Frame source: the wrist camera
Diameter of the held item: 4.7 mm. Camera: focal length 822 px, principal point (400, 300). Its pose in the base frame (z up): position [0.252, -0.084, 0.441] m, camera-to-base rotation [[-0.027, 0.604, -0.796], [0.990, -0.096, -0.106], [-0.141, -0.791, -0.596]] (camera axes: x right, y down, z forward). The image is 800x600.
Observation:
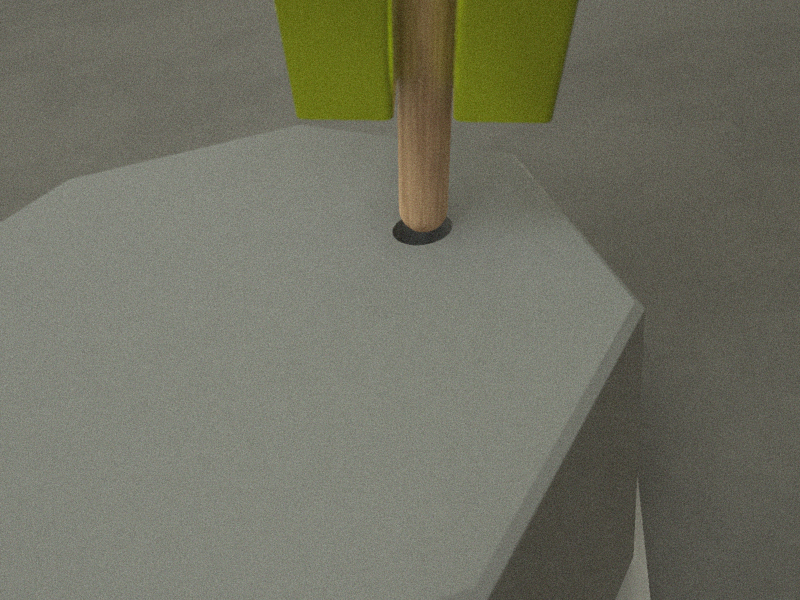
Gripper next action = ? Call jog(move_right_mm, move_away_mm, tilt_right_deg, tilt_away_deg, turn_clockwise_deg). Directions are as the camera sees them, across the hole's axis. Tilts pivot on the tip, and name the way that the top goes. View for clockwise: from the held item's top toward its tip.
jog(-0.1, 0.0, -7, 8, 0)
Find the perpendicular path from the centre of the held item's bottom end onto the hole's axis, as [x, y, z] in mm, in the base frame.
[0.0, -0.1, 0.0]
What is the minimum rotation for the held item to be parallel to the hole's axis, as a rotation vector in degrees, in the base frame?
[8, -8, 0]
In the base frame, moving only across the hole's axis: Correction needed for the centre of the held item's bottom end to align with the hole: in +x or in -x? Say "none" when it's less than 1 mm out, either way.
none
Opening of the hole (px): (422, 228)
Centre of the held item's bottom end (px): (423, 226)
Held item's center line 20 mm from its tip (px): (425, 34)
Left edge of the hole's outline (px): (392, 232)
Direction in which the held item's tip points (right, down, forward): [0.01, 0.71, 0.71]
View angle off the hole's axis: 58°
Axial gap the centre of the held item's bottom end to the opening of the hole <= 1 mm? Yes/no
Yes
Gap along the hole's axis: 0.2 mm
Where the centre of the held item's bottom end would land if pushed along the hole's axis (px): (423, 228)
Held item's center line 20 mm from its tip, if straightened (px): (393, 23)
